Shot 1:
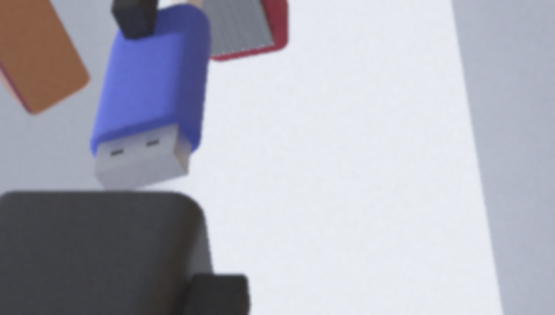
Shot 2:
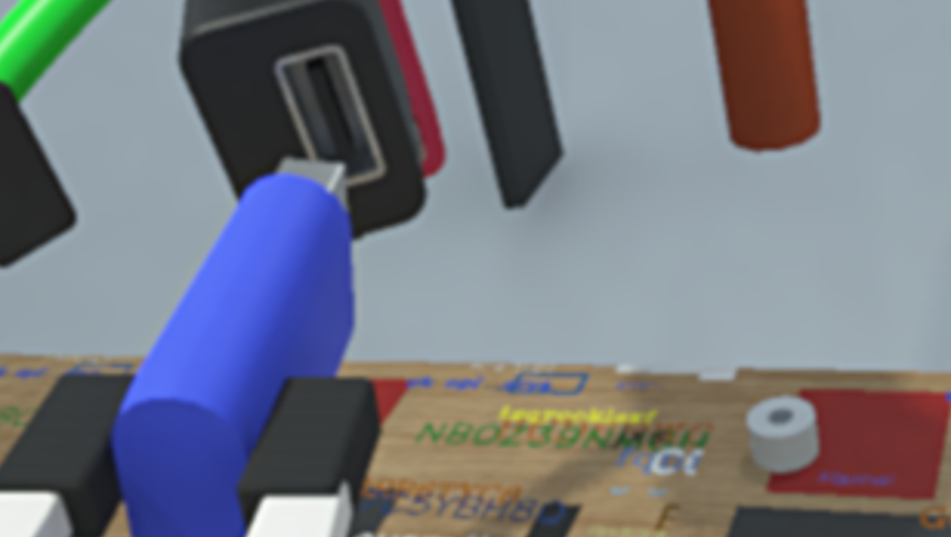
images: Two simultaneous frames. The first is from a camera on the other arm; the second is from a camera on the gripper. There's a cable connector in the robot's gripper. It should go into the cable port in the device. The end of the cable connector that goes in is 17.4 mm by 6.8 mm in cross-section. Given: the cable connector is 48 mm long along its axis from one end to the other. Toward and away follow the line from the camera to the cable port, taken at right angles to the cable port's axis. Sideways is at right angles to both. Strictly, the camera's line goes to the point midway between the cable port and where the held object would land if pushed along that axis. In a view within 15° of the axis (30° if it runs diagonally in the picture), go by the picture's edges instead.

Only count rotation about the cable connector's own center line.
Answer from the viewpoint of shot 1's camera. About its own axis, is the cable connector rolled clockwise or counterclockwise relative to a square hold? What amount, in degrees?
counterclockwise, 5°
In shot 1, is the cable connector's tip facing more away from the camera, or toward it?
toward
